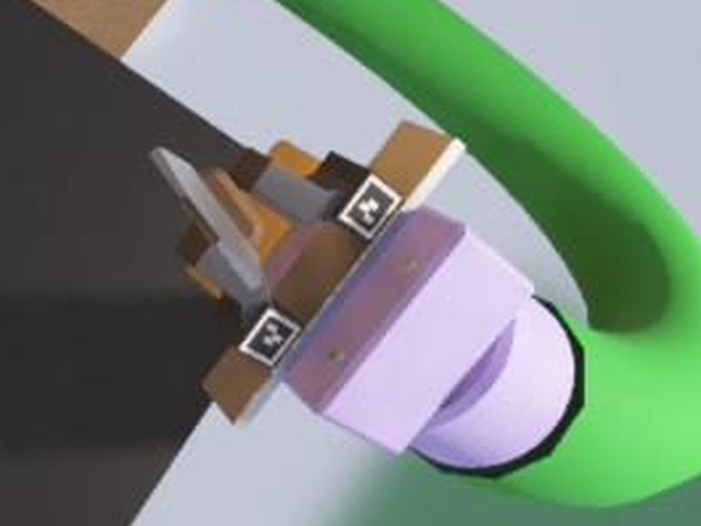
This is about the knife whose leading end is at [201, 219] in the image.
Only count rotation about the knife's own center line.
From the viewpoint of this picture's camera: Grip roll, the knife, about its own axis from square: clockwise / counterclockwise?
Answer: clockwise

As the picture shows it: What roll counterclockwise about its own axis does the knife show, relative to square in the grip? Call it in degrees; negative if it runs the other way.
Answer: -18
